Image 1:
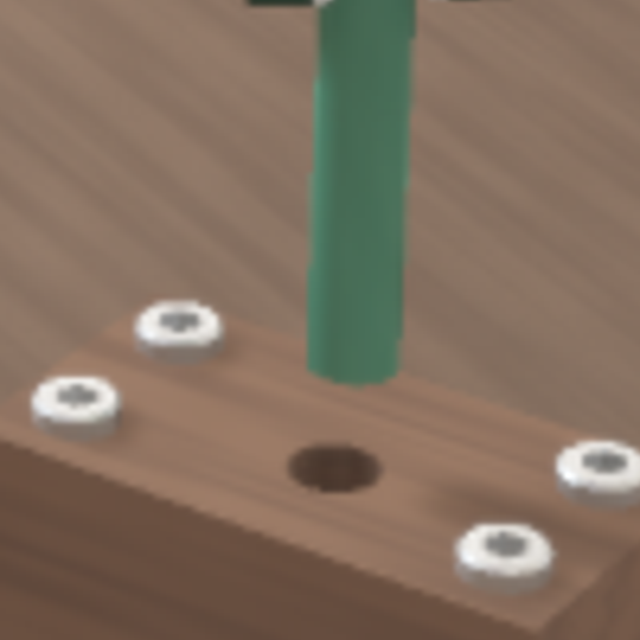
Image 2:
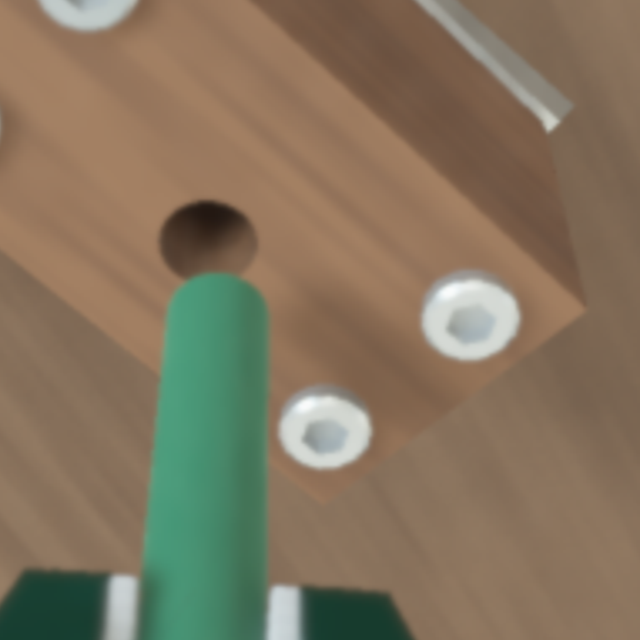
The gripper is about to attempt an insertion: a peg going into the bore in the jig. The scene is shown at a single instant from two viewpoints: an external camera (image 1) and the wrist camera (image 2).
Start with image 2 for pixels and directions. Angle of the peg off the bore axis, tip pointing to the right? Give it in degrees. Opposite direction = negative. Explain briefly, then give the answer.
Tip at (218, 317)
20 mm back along its center line: (207, 512)
If it were straight, that would be at (201, 521)
The difference has a component of 5.2 px to the right
At about 18.81 px/mm, that's 5.2 / 18.81 = 0.3 mm
Its rear end leans asin(0.3 / 20) = 1° that way, so its tip points to the left
=> -1

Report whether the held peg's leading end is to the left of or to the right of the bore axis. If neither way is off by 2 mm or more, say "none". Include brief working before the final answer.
Tip at (218, 317), bore at (207, 243)
Gap along the axis ≈ 8.5 mm
Pushed straight in, it lands at (223, 247)
Its miss has a component of 15.9 px to the right
Scale that way ≈ 15.09 px/mm
Offset = 15.9 / 15.09 = 1.1 mm
=> none

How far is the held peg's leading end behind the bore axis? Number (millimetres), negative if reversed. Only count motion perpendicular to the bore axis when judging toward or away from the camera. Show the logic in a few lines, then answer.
Image 2: tip at (218, 317), bore at (207, 243)
Image 1: tip at (352, 364), bore at (334, 468)
Let g be the gap along the axis, d the offset away from image 2's camera, and s the offset to the right in image 2
s ≈ 1.1 mm
In image 2 it looks 4.5 mm out along the axis: 0.51 g + 0.86 d - 0.01 s = 4.5
In image 1 it looks 7.3 mm out along the axis: 0.86 g - 0.51 d + 0.08 s = 7.3
Solving: g = 8.5 mm, d = 0.2 mm
=> 0.2

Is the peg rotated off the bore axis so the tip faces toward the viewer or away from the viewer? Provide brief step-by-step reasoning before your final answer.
Tip at (218, 317)
20 mm back along its center line: (207, 512)
If it were straight, that would be at (201, 521)
The difference has a component of 9.5 px toward the viewer
At about 14.4 px/mm, that's 9.5 / 14.4 = 0.7 mm
Its rear end leans asin(0.7 / 20) = 2° that way, so its tip points away from the viewer
=> away
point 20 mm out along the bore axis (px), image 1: (340, 217)
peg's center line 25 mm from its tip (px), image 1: (365, 36)
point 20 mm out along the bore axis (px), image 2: (191, 422)
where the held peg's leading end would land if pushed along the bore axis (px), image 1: (349, 469)

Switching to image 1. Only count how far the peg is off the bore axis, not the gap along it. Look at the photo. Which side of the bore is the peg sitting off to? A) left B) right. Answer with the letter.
B

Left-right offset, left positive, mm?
-1.1 mm
